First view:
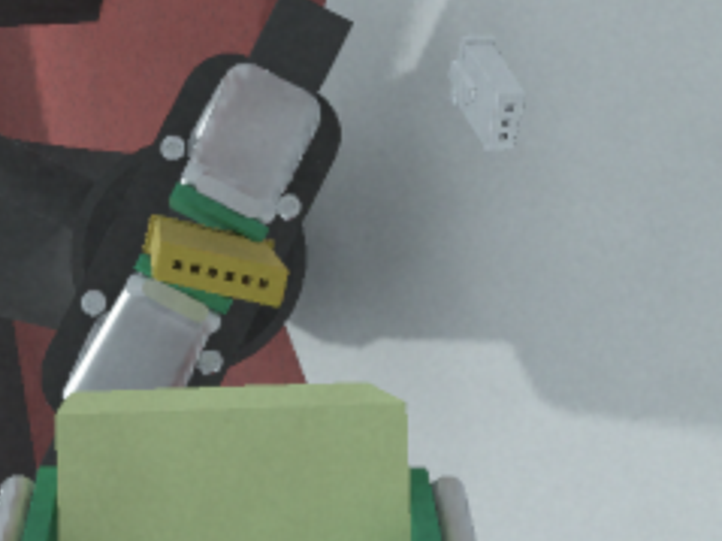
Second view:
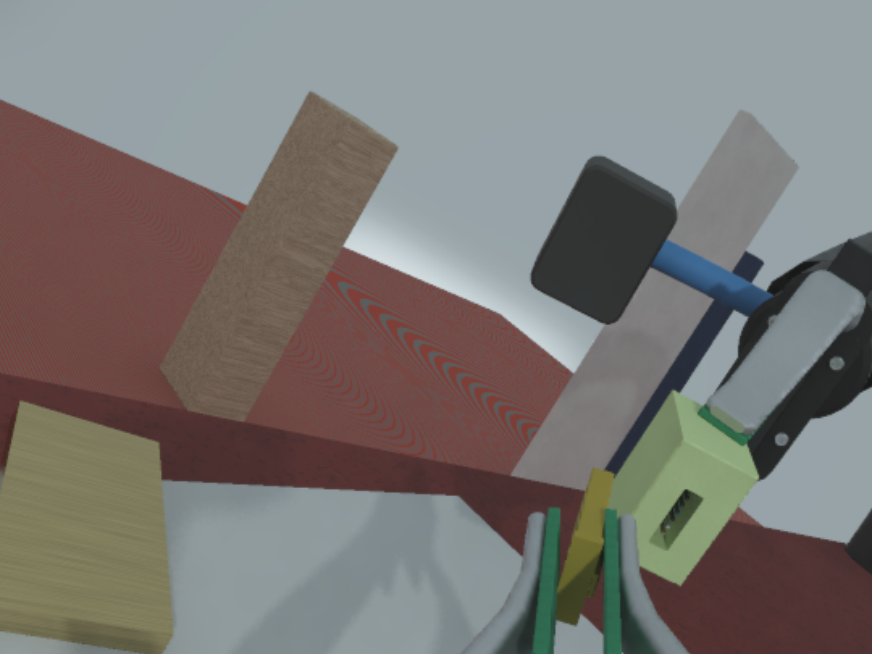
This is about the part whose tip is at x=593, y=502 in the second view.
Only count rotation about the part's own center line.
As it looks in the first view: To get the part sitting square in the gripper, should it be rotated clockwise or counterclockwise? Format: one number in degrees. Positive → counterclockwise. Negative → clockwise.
-14.6
